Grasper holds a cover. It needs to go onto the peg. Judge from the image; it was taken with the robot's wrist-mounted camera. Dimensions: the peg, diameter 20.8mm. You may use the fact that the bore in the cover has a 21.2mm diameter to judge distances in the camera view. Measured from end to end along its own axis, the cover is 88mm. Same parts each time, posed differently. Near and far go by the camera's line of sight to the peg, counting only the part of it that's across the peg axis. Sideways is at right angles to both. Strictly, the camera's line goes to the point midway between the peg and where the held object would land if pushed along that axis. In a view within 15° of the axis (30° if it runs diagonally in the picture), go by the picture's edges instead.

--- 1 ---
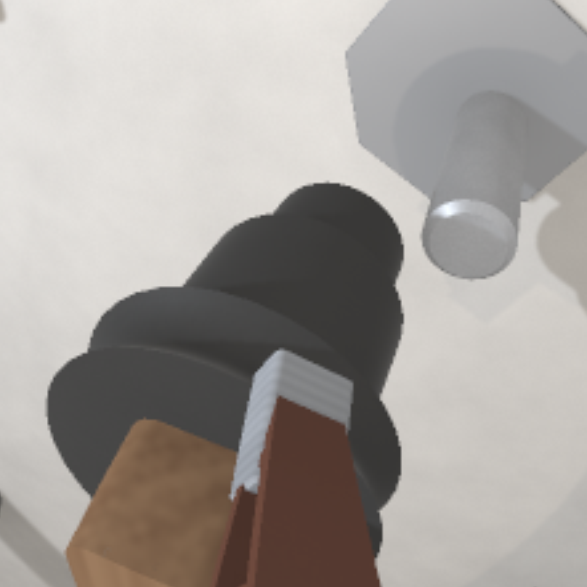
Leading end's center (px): [336, 244]

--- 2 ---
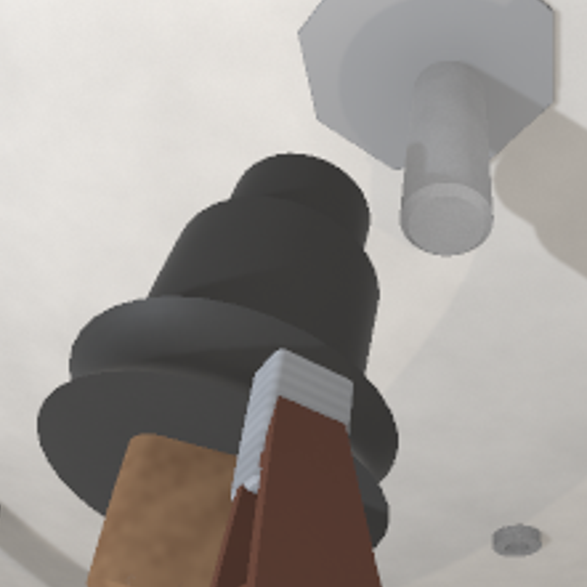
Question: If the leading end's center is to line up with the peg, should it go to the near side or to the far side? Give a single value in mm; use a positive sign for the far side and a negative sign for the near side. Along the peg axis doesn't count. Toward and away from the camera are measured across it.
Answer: 2
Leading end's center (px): [300, 213]

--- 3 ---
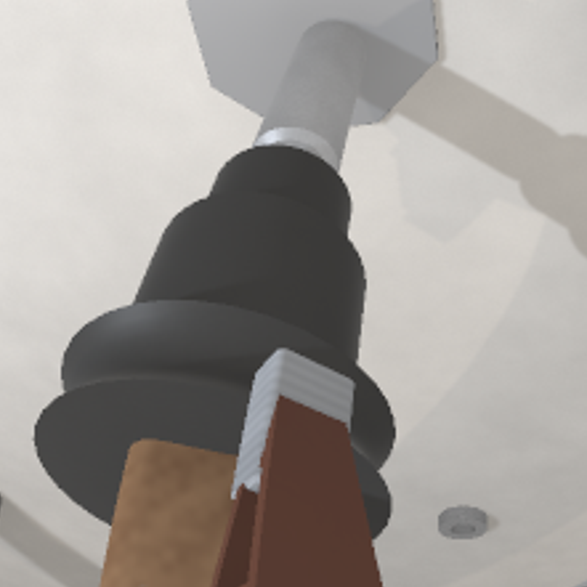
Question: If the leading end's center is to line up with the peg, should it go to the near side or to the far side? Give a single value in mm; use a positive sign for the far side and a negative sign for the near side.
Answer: 0
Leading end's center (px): [281, 203]

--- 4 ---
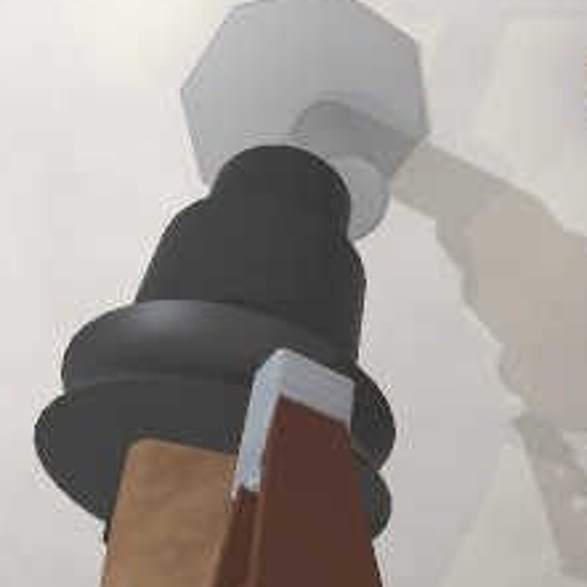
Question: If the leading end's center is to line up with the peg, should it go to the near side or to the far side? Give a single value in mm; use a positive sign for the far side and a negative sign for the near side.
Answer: 4
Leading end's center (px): [281, 203]

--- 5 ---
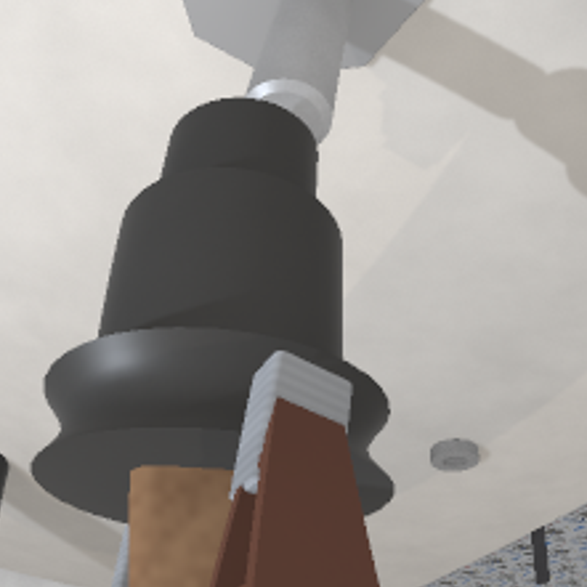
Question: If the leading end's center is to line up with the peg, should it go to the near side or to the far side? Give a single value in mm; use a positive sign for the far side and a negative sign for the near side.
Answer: 5
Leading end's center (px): [243, 153]

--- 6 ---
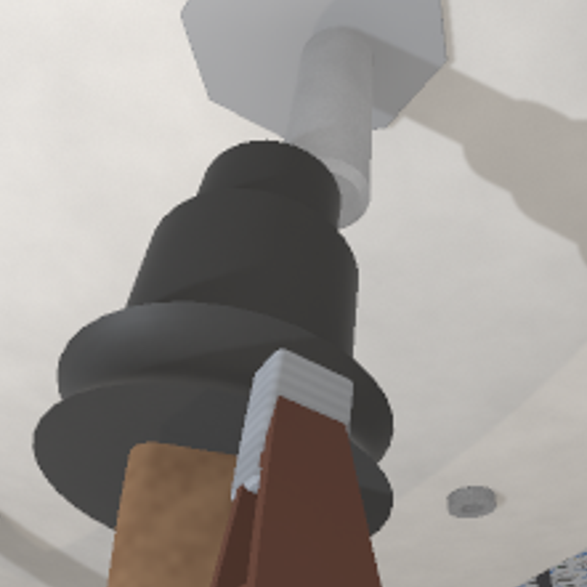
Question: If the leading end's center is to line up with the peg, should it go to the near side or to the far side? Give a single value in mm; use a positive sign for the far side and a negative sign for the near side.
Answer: 1
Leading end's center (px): [270, 199]

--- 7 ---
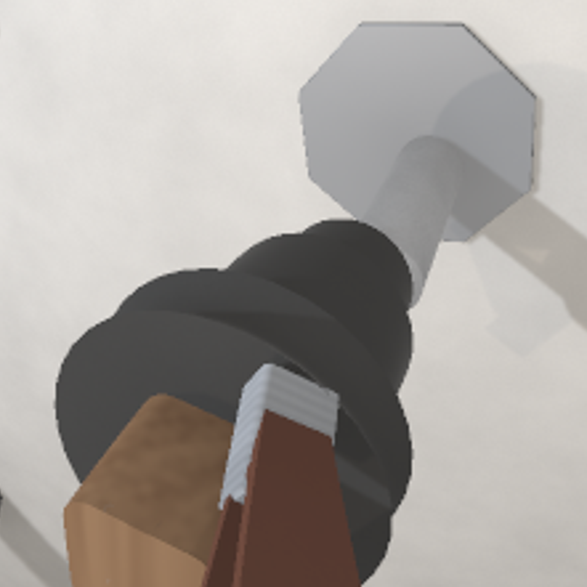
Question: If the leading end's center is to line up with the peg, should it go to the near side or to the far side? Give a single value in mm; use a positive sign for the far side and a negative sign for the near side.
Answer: 2
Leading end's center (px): [347, 282]

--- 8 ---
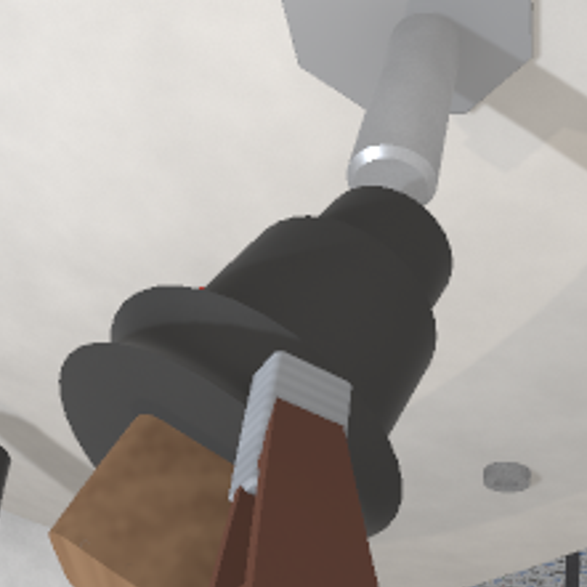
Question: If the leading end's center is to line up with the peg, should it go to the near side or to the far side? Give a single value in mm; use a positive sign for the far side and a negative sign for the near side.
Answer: -1
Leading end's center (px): [386, 249]
